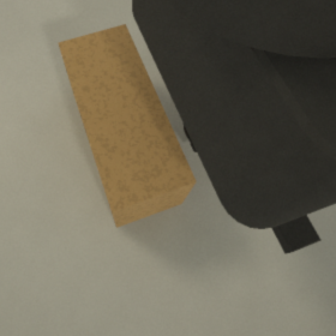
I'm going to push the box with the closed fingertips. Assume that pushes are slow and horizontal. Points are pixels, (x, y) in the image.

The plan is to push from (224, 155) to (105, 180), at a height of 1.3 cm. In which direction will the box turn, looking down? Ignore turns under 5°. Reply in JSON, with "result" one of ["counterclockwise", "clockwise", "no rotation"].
{"result": "clockwise"}

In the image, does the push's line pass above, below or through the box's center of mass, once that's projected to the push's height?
Below it

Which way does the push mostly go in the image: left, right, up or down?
left
